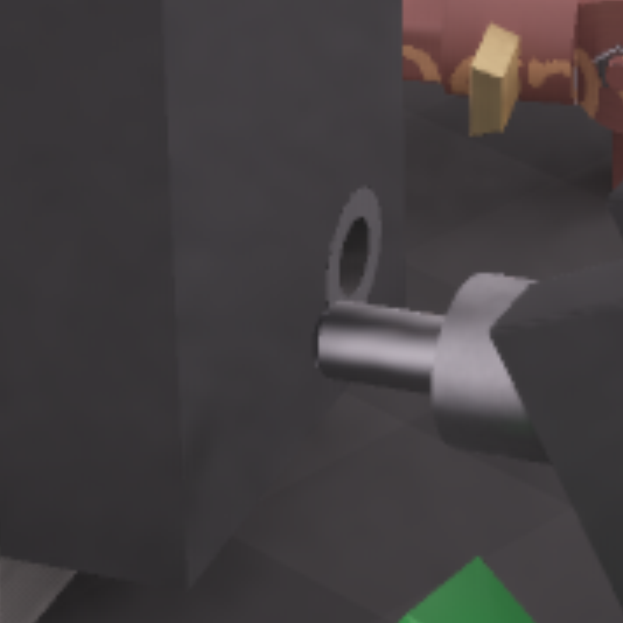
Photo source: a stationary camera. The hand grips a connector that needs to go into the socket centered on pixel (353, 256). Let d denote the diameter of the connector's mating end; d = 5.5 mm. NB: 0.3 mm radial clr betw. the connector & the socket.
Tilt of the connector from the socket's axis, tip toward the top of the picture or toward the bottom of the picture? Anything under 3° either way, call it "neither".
neither
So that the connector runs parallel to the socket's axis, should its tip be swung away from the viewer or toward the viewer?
toward
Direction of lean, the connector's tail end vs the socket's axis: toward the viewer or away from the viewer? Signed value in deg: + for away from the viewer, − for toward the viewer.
-5
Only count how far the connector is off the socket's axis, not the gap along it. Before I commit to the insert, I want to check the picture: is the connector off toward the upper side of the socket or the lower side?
It's off toward the lower side in the picture.
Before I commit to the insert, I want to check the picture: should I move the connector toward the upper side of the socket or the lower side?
Move it toward the upper side in the picture.
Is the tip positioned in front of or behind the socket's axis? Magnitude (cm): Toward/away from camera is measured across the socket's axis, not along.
1.84 cm in front
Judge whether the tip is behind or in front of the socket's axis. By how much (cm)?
1.84 cm in front
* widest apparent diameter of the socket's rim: 80 px
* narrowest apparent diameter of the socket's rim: 27 px
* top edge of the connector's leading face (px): (330, 310)
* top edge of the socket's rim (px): (361, 217)
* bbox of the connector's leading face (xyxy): [312, 310, 337, 364]
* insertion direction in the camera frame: [-0.98, -0.15, 0.16]
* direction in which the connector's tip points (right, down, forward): [-0.96, -0.13, 0.24]
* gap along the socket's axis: 0.55 cm
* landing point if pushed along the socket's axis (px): (250, 324)
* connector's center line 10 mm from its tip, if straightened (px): (461, 361)
